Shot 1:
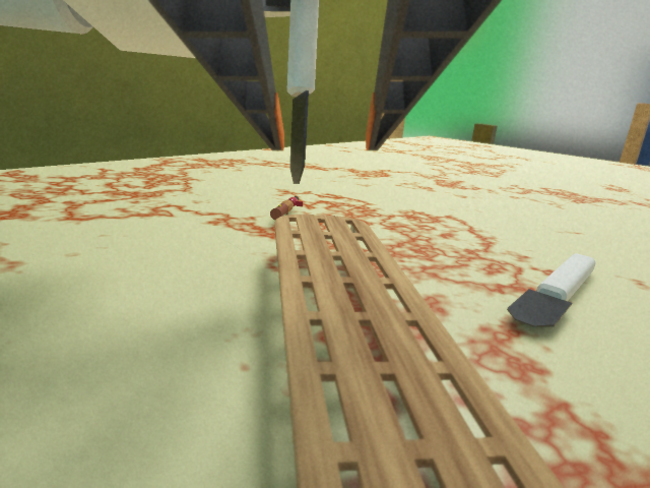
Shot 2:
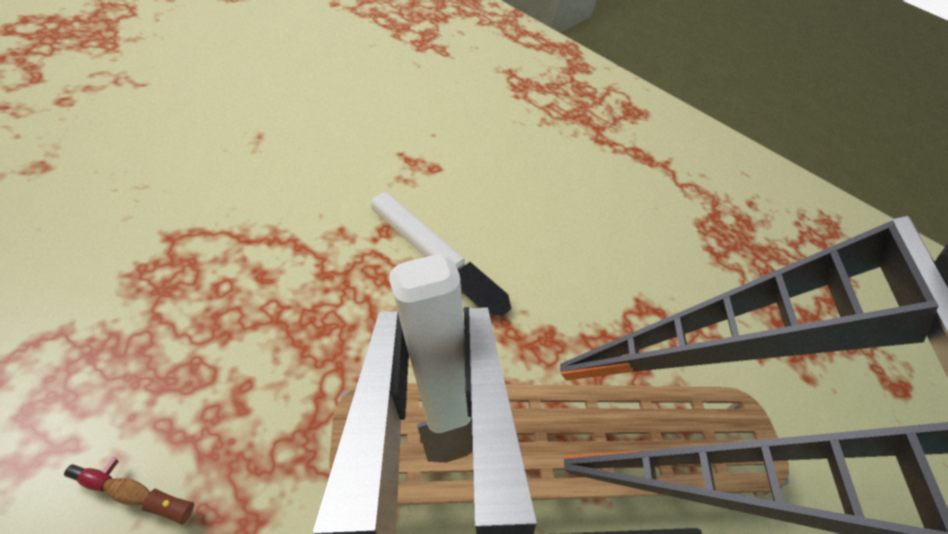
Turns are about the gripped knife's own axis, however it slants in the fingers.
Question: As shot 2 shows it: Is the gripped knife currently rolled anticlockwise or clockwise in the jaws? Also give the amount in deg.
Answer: 15° anticlockwise
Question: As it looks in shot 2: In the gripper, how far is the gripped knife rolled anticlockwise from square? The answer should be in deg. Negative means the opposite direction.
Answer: +15
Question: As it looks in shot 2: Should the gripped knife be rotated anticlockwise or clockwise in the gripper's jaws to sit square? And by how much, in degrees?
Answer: 15° clockwise
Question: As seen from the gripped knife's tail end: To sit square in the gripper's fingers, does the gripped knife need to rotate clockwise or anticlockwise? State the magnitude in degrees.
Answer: 15° clockwise
